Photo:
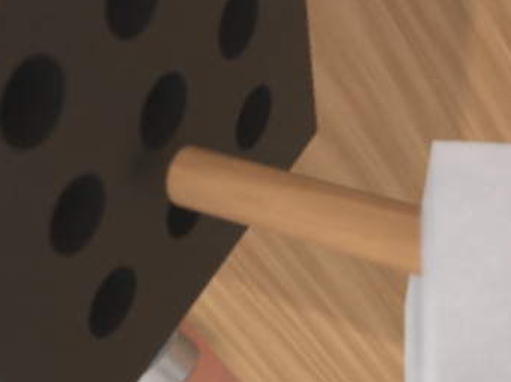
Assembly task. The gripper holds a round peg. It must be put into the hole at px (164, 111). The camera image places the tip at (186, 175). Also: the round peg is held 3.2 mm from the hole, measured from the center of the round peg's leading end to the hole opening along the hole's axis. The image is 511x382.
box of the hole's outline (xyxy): [139, 71, 186, 150]
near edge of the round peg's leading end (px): (169, 170)
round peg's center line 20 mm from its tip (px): (324, 214)
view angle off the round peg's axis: 56°
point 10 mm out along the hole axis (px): (234, 138)
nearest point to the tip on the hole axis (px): (186, 120)
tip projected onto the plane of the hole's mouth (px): (164, 167)
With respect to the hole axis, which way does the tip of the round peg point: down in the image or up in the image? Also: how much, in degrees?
5° down
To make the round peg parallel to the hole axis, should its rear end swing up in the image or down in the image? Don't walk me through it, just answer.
down
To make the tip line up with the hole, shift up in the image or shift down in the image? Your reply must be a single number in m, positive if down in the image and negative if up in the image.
-0.0064
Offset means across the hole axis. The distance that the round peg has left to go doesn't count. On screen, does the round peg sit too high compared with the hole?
No
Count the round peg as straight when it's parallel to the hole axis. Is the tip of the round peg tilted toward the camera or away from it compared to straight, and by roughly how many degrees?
Away from the camera, 7°
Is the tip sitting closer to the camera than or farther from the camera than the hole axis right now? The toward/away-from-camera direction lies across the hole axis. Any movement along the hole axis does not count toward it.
farther
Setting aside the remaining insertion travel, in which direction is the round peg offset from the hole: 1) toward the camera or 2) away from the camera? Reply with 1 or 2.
2
